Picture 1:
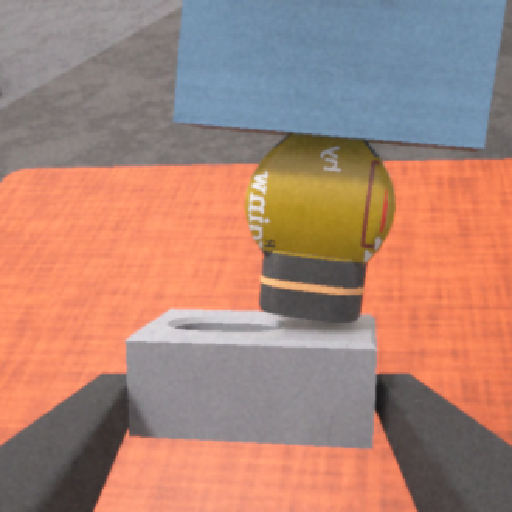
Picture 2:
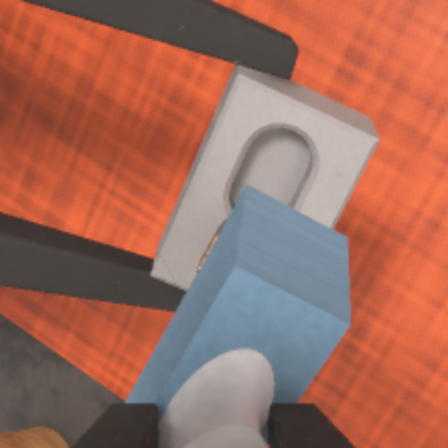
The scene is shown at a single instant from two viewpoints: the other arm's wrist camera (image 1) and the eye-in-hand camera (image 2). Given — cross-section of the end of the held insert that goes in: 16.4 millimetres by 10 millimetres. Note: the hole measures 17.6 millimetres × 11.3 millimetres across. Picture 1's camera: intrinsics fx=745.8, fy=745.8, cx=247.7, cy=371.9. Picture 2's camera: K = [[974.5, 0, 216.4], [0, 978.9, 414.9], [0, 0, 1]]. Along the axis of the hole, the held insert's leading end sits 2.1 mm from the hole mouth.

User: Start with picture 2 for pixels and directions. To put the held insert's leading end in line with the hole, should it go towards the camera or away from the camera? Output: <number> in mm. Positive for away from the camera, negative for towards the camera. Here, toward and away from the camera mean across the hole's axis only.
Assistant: -12.0
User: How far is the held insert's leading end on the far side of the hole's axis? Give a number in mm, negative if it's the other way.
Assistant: 12.0
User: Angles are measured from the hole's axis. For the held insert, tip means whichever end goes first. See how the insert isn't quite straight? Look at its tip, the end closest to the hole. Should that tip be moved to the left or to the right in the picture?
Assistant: Left
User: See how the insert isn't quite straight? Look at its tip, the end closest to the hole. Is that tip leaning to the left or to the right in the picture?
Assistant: Right
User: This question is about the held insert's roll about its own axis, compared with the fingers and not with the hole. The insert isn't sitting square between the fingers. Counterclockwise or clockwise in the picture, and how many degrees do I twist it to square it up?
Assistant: Counterclockwise, 27°
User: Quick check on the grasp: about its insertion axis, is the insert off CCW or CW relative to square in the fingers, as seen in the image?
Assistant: CW
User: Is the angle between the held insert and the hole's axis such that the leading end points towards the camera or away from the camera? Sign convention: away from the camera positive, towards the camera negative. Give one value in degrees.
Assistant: -4
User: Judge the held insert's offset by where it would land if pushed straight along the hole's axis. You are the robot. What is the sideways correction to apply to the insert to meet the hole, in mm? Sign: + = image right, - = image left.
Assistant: +5.9 mm
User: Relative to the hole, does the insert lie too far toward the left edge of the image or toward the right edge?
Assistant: It lies too far toward the left edge.
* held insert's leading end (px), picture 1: (308, 313)
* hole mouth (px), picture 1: (226, 323)
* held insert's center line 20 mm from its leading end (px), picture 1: (323, 184)
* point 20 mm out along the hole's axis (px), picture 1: (225, 197)
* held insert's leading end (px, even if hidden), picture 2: (235, 254)
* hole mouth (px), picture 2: (270, 181)
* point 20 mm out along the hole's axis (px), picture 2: (272, 220)
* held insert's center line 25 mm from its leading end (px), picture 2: (225, 326)
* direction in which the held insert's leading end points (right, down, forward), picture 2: [0.08, -0.56, 0.82]
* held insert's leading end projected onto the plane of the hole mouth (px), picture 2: (236, 250)
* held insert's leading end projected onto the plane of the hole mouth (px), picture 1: (308, 326)
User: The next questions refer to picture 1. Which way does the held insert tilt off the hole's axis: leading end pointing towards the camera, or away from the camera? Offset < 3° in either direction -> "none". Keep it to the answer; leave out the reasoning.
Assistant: none
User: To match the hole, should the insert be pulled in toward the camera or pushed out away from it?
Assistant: Pushed out
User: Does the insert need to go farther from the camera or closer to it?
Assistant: Farther from the camera, by 2.0 mm.
